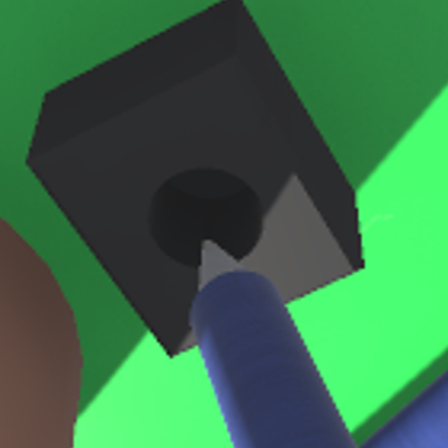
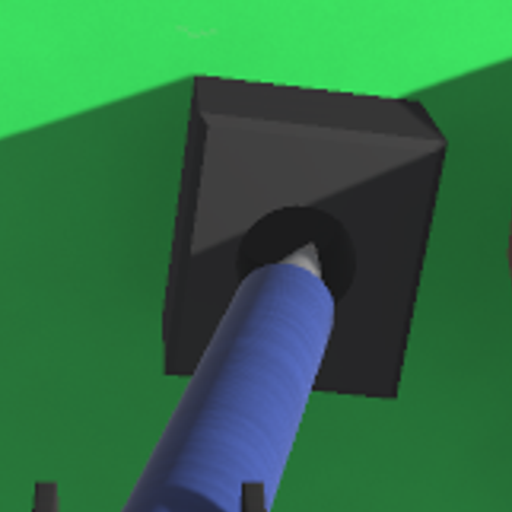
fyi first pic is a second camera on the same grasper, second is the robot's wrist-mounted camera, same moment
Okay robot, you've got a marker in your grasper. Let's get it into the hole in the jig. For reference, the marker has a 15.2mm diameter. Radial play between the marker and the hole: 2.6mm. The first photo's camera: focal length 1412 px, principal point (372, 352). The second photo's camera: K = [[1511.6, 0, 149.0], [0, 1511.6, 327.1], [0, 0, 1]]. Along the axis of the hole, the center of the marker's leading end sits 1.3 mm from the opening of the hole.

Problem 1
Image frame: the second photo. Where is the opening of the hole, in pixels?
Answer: (296, 263)
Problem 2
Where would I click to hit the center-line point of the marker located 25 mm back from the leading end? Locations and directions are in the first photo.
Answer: (232, 302)
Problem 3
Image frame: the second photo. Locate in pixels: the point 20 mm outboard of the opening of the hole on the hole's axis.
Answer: (307, 306)
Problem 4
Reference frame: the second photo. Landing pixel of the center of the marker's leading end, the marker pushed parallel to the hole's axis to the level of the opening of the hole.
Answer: (310, 245)
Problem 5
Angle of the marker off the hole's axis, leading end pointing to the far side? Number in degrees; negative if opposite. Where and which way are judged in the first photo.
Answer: 9
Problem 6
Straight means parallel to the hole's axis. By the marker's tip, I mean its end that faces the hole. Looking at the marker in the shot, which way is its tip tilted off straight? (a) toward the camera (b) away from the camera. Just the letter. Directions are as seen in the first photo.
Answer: b
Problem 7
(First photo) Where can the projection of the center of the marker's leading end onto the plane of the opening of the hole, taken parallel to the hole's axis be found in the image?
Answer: (207, 239)
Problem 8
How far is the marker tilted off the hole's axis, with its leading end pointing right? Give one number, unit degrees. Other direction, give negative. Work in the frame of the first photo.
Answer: -10
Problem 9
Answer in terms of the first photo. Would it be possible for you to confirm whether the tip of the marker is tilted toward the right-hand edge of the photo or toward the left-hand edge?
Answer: It is tilted toward the left-hand edge.
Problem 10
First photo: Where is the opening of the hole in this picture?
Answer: (206, 219)
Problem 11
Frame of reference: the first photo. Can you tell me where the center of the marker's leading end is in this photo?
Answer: (207, 243)
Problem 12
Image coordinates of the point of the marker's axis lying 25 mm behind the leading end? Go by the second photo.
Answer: (288, 300)
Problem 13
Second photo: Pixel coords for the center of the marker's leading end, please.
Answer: (311, 247)
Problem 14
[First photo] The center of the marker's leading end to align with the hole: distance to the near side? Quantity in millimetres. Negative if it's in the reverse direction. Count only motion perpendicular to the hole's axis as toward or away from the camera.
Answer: 4.0
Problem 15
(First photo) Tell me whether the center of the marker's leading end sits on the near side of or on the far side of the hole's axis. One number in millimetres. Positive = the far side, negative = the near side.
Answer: 4.0
